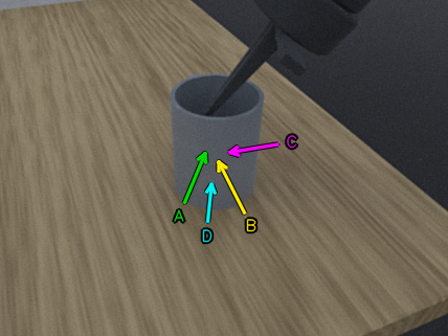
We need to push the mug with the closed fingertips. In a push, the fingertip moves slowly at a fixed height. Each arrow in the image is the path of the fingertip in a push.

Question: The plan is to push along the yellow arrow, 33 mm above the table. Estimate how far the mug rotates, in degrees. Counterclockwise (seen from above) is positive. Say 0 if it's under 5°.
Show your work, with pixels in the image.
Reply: The push goes from [244, 212] to [218, 161].
In the image, it goes mostly up.
The center of mass is at [213, 143]. Projected to the push's height, it's at [213, 149].
The push's line passes through the center of mass.
Pushing up, through the center of mass, slides it with almost no turn.
Answer: 0
